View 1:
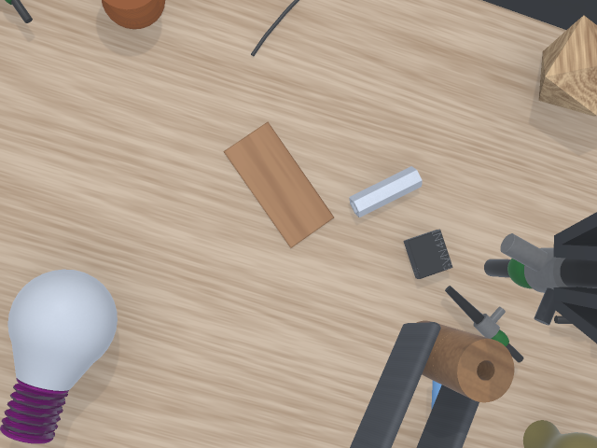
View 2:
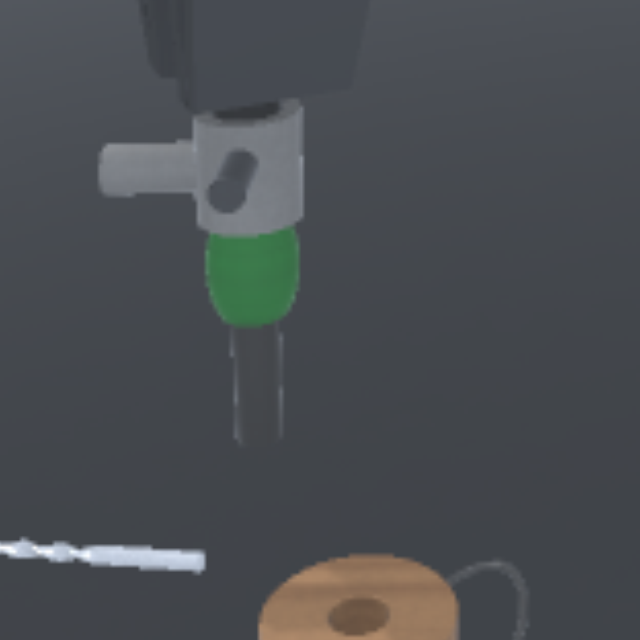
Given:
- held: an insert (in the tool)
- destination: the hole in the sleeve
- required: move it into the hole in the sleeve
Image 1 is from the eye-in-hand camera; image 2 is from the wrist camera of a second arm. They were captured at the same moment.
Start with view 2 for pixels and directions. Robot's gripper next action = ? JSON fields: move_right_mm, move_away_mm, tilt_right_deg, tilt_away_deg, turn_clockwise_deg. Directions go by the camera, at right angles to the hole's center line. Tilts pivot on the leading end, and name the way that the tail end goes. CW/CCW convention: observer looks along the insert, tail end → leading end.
{"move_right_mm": 8.1, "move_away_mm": -24.6, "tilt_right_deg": 1, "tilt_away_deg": -1, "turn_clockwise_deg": 0}

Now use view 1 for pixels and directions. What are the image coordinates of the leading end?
(491, 267)

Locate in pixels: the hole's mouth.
(486, 370)

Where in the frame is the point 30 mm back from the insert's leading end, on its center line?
(568, 271)

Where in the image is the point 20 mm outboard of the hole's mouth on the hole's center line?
(533, 388)

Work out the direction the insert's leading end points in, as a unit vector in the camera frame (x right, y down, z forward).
[-0.24, 0.04, 0.97]

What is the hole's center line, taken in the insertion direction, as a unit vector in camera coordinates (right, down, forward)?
[-0.24, 0.02, 0.97]

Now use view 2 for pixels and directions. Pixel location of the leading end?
(260, 436)

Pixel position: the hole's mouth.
(359, 614)

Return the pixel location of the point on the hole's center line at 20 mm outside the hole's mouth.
(355, 385)

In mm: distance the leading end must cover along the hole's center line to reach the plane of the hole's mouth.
2.3 mm

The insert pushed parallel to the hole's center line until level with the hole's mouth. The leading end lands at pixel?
(260, 459)

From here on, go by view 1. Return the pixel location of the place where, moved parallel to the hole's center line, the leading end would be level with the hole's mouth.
(486, 267)
